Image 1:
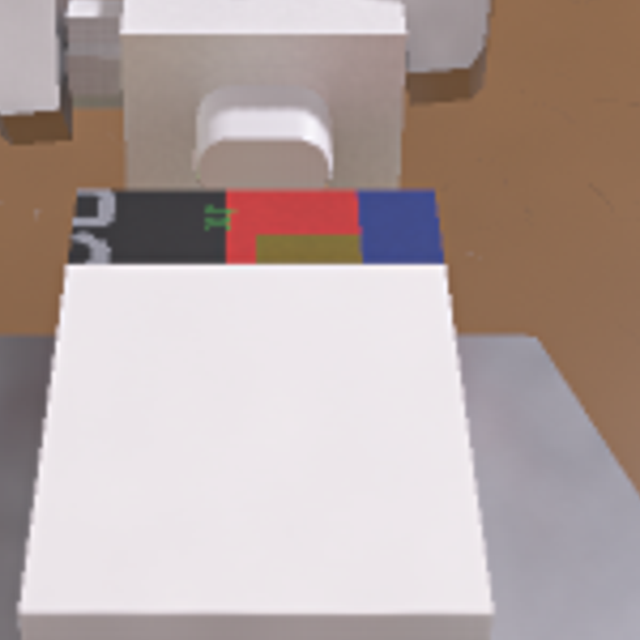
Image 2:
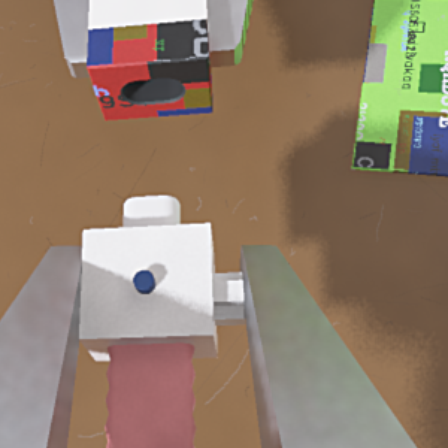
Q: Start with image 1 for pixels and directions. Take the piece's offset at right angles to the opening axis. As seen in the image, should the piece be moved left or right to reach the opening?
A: Left
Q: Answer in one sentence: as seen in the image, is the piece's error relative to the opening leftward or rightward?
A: Its error is rightward.
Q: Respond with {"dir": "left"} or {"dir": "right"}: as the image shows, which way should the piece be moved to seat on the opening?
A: {"dir": "left"}
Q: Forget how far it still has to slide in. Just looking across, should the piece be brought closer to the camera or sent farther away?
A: closer
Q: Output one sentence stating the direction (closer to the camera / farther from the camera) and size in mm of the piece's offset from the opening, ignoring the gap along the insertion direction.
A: The piece is 3 mm farther from the camera.
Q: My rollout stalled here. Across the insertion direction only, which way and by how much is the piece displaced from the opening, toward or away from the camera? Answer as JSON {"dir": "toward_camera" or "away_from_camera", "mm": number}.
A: {"dir": "away_from_camera", "mm": 3}
